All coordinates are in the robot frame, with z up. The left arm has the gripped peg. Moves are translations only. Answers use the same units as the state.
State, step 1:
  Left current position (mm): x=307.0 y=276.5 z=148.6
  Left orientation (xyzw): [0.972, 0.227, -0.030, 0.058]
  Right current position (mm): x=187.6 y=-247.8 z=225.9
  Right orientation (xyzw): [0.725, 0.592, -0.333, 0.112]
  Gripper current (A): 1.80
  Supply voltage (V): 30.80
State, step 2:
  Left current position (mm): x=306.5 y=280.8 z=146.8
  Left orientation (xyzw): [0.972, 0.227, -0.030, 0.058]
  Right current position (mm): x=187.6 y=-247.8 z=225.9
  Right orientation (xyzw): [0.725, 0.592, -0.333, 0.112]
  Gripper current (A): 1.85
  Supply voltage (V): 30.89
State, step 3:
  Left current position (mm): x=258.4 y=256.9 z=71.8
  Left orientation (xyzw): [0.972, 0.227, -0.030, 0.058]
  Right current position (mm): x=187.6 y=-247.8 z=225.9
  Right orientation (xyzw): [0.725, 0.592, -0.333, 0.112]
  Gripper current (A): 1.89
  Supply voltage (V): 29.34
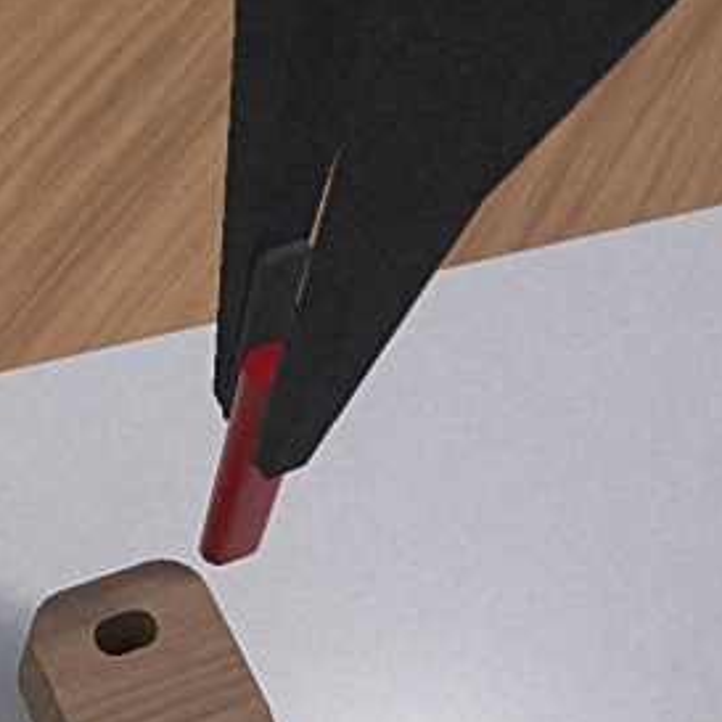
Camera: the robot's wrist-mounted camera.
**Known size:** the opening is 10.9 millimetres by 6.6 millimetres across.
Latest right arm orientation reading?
[0.725, 0.592, -0.333, 0.112]
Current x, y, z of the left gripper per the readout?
x=258.4 y=256.9 z=71.8
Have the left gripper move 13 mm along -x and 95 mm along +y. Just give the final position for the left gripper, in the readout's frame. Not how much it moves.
x=245.4 y=351.9 z=71.8
